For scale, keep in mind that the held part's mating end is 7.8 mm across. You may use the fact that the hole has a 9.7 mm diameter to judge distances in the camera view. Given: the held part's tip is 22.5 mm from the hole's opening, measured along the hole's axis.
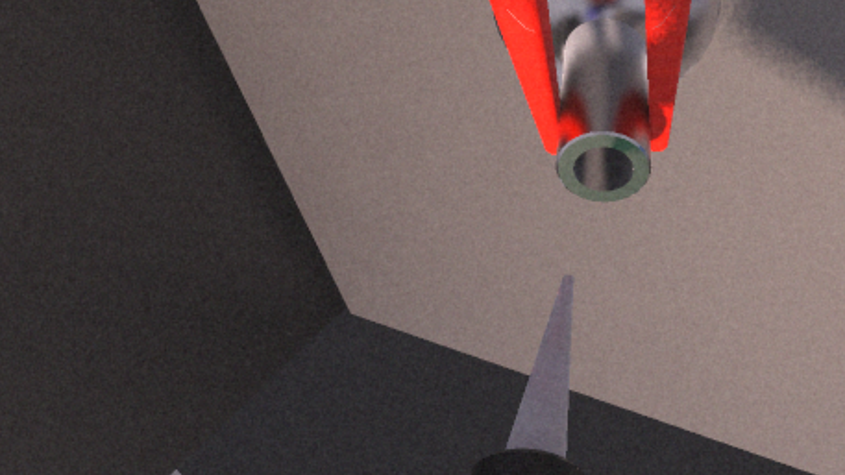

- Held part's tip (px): x=568, y=278
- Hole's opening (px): x=603, y=169
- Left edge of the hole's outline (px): x=573, y=168
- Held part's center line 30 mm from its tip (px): x=533, y=465
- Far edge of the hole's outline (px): x=602, y=191
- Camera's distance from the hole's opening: 14.1 cm
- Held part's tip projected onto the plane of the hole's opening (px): x=574, y=172
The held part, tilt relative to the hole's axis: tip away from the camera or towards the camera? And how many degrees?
Away, 0.6°
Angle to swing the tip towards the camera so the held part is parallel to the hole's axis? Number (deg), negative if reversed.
+0.6
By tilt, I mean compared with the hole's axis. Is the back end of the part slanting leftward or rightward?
It slants leftward.
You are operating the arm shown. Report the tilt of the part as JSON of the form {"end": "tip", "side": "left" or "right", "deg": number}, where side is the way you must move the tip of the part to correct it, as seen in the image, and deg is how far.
{"end": "tip", "side": "left", "deg": 5.6}
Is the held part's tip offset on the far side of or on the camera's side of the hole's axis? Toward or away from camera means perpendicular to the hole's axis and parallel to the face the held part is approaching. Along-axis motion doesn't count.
Far side
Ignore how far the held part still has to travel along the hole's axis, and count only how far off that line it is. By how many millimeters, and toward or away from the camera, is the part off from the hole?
0.9 mm away from the camera.
